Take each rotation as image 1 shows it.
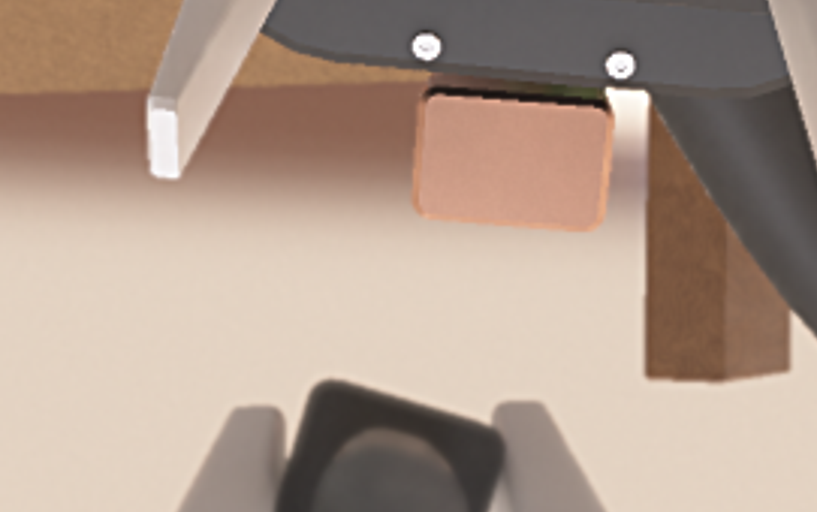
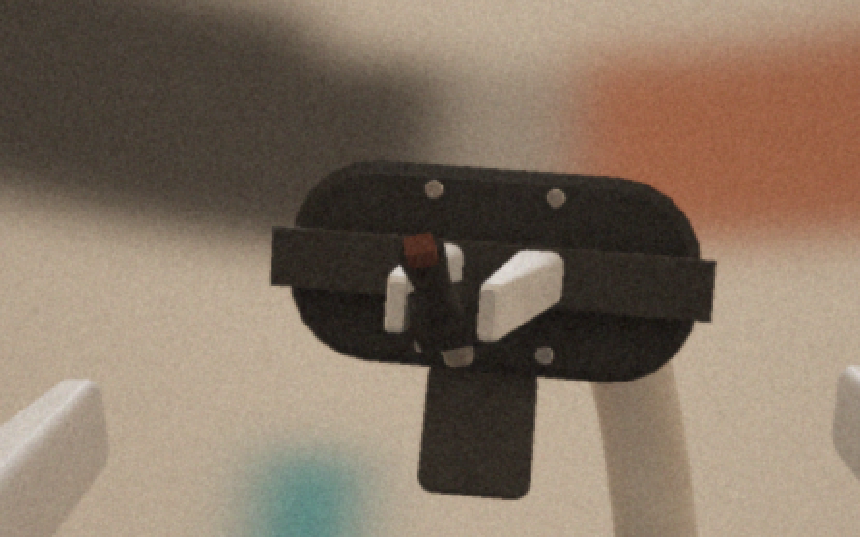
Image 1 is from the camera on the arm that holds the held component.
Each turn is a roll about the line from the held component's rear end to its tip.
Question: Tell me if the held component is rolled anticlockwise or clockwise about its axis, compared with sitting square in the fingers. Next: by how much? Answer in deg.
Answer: clockwise, 18°
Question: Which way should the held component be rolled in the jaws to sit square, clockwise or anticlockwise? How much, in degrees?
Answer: anticlockwise, 18°
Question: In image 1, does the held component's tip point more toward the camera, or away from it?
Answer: away
